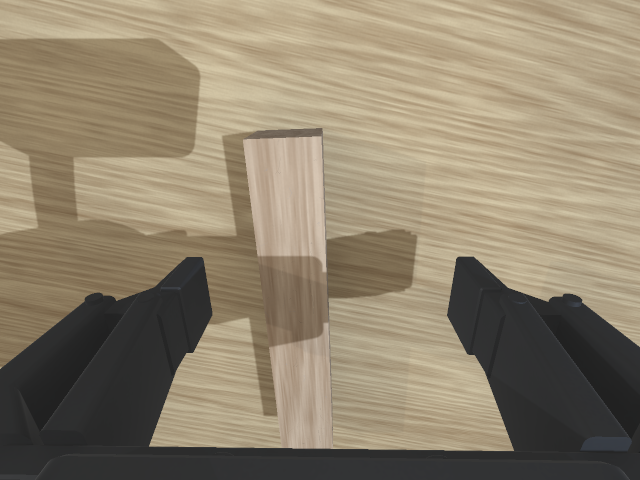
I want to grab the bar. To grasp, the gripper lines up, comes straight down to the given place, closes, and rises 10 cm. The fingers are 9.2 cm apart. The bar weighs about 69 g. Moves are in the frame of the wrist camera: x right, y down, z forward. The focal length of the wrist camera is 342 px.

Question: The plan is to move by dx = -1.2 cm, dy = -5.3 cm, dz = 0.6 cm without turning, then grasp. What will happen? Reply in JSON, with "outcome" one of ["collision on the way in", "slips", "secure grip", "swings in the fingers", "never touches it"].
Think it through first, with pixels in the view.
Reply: Open fingertips: [183, 153] and [415, 151]
Their height above the table: 0.8 cm
Way in: clear.
The fingers overlap it by 1.9 cm from their tips.
Width at the pads: 2.6 cm
Once gripped, the pads press on it head-on.
Weight: about 69 g
Center of mass: [300, 311], 7.3 cm horizontally from the middle of where it's gripped
The pads can hold that.
Answer: {"outcome": "secure grip"}

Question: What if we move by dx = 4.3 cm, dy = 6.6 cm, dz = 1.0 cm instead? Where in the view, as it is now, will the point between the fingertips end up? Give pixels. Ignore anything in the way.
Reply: [433, 443]

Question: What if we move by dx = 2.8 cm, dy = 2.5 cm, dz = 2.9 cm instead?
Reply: [387, 333]

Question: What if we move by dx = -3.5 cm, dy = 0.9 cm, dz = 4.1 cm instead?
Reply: [256, 293]

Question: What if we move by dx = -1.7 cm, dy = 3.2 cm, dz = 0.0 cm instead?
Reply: [285, 371]
